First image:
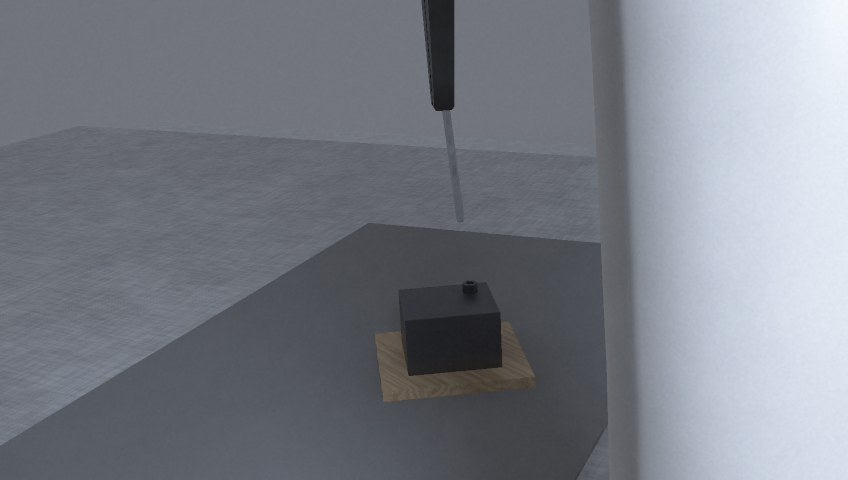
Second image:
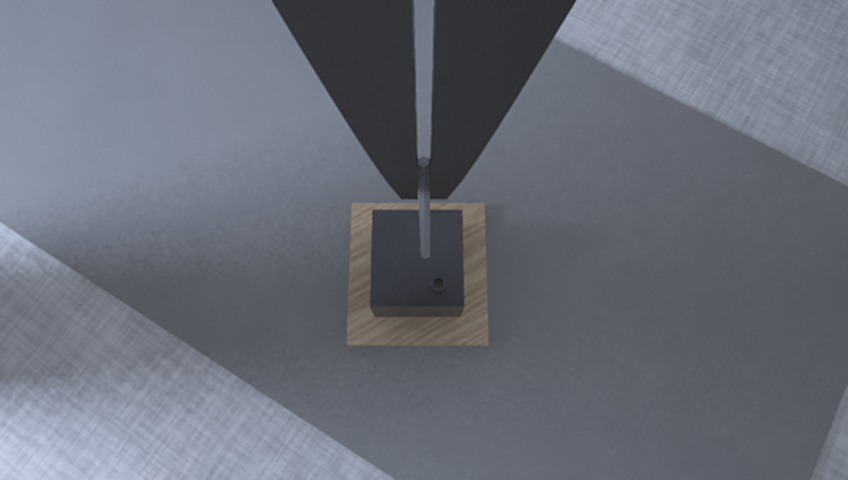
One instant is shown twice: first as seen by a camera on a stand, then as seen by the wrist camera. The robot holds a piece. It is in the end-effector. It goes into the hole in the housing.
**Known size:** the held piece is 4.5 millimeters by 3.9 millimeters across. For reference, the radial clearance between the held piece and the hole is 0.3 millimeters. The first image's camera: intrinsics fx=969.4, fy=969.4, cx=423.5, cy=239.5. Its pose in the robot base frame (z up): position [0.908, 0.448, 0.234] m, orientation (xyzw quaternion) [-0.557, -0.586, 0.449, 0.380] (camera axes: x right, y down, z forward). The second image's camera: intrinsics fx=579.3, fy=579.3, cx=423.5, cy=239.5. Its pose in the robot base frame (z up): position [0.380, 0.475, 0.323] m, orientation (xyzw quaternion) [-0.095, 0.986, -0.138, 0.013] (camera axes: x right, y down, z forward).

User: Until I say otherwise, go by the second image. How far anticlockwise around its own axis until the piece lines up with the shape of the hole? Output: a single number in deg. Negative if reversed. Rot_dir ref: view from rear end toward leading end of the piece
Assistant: 0
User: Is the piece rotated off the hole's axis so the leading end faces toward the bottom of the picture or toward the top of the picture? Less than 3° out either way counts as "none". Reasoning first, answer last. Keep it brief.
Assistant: Leading end at (425, 254)
50 mm back along its center line: (424, 208)
If it were straight, that would be at (425, 219)
The difference has a component of 11.2 px toward the top of the picture
At about 2.66 px/mm, that's 11.2 / 2.66 = 4.2 mm
Its rear end leans asin(4.2 / 50) = 5° that way, so its leading end points toward the bottom of the picture
So: Down
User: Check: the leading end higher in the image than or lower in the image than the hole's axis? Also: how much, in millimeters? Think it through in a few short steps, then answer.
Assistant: Leading end at (425, 254), hole at (438, 282)
Gap along the axis ≈ 39.5 mm
Pushed straight in, it lands at (425, 274)
Its miss has a component of 8.6 px toward the top of the picture
Scale that way ≈ 1.95 px/mm
Offset = 8.6 / 1.95 = 4.4 mm
So: 4.4 mm higher
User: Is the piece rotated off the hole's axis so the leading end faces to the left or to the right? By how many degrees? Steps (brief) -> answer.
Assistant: Leading end at (425, 254)
50 mm back along its center line: (424, 208)
If it were straight, that would be at (425, 219)
The difference has a component of 1.2 px to the left
At about 2.8 px/mm, that's 1.2 / 2.8 = 0.4 mm
Its rear end leans asin(0.4 / 50) = 0° that way
So: 0°
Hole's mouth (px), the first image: (469, 282)
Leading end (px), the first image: (460, 221)
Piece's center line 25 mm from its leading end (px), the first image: (455, 178)
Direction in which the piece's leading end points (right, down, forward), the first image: [0.14, 0.94, 0.32]
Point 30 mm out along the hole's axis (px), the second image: (440, 269)
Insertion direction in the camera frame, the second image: [0.00, 0.27, 0.96]
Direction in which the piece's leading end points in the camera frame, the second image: [0.01, 0.35, 0.94]
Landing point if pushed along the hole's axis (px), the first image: (463, 287)
